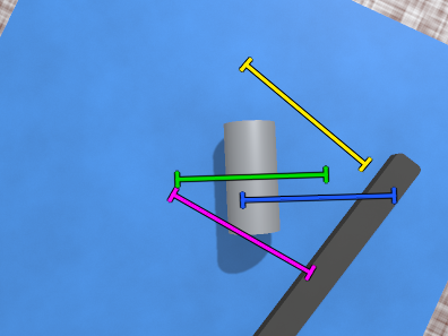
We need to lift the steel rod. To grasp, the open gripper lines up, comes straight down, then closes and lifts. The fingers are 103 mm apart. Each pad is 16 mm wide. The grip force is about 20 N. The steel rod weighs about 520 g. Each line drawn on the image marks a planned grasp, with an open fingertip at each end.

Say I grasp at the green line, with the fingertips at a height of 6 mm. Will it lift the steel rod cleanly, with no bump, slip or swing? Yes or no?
Yes
